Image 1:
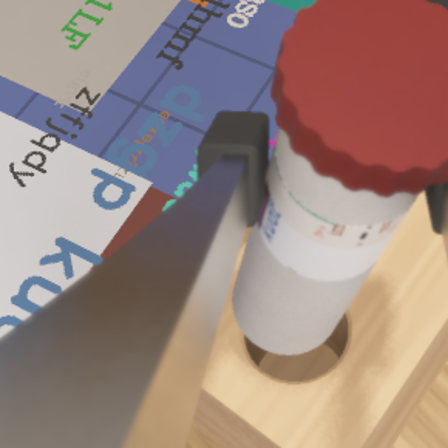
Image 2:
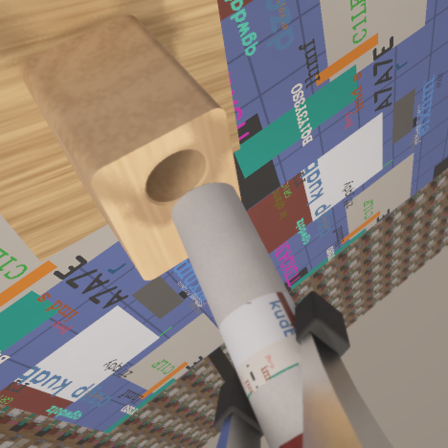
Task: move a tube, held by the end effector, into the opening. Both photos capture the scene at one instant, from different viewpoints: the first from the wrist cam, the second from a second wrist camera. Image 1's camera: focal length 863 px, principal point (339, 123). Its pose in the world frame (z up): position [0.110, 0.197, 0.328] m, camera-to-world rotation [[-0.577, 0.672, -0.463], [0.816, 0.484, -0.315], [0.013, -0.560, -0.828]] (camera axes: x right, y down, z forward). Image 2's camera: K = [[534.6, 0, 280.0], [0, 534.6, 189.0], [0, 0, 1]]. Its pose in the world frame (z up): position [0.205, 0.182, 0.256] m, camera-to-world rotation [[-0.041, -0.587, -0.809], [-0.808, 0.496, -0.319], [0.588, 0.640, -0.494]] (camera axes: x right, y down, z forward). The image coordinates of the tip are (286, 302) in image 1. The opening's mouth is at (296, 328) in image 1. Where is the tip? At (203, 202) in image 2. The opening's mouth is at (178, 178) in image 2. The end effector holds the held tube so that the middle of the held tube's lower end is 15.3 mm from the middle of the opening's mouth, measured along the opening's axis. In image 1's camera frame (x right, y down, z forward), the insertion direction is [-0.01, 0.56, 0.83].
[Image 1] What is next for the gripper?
Tilt the tube's back end 11° left and 4° away from the camera, pivoting on its tip. Move the tube 1.7 mm right. Then slide it straight in.
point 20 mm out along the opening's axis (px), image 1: (293, 293)
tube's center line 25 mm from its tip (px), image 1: (306, 257)
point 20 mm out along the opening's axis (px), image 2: (207, 215)
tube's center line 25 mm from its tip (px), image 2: (231, 263)
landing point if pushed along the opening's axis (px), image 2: (180, 174)
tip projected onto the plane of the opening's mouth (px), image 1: (288, 328)
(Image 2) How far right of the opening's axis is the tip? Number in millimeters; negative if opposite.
1.6
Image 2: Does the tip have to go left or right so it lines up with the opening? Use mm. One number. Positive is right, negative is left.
-1.6
